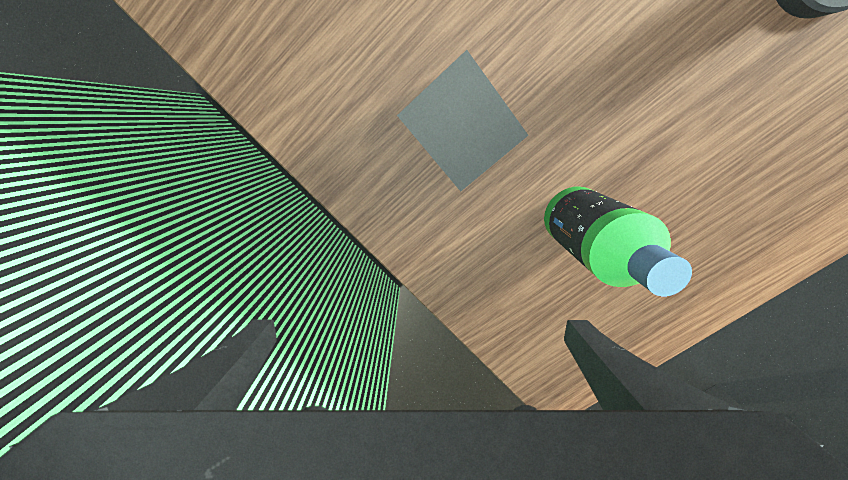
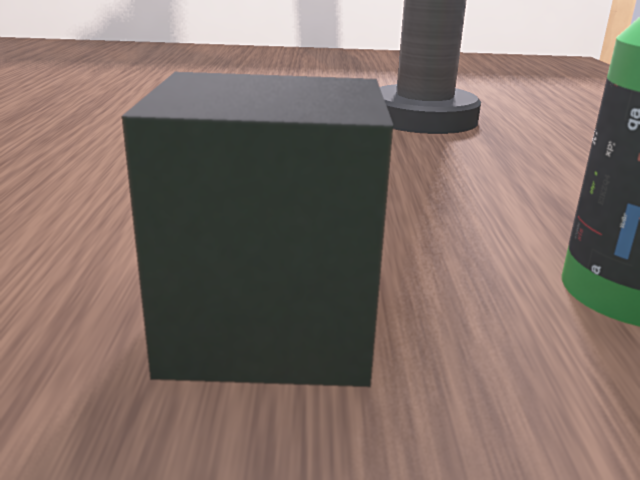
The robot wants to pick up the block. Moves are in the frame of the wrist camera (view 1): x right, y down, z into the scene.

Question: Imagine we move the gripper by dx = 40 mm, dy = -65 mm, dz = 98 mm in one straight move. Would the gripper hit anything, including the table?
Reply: No

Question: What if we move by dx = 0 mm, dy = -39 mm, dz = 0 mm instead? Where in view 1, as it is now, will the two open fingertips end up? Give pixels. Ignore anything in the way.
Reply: (275, 214) and (565, 215)

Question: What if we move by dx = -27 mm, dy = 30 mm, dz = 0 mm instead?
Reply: (195, 418) and (486, 418)

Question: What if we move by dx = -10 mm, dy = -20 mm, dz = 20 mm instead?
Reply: (272, 264) and (517, 265)

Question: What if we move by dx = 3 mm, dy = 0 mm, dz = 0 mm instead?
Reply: (283, 329) and (573, 329)
